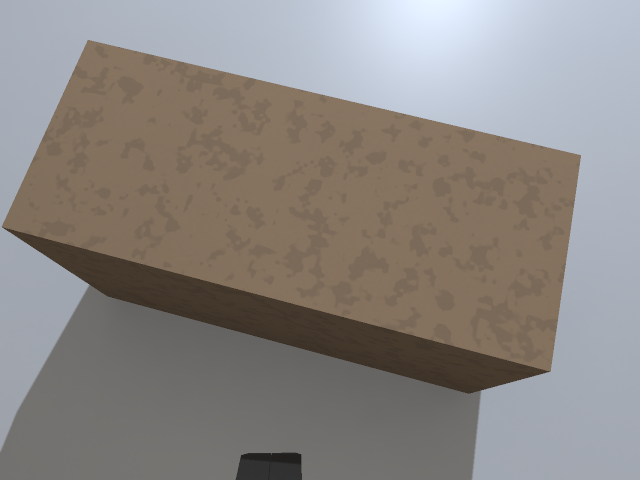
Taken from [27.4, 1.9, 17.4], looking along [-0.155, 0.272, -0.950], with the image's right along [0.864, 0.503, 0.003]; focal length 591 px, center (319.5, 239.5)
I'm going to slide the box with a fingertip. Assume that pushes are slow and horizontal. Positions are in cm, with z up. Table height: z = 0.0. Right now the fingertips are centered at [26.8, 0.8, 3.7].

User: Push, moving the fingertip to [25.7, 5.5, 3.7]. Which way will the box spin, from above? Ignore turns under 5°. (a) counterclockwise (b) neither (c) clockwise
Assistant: a

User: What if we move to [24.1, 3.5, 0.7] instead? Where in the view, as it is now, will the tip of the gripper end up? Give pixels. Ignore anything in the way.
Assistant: [247, 320]

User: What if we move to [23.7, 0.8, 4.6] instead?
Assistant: [143, 386]
